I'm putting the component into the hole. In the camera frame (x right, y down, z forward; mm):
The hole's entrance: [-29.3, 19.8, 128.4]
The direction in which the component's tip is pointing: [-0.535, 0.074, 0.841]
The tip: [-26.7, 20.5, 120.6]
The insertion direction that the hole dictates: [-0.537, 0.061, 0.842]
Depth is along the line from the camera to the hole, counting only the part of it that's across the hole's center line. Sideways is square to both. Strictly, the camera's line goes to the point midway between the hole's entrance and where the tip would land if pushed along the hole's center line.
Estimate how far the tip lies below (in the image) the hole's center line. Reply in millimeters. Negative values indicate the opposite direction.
1.7
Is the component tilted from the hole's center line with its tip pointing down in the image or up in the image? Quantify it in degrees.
down, 0.7°
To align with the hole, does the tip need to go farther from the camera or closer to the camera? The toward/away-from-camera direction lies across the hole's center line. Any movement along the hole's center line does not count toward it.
farther
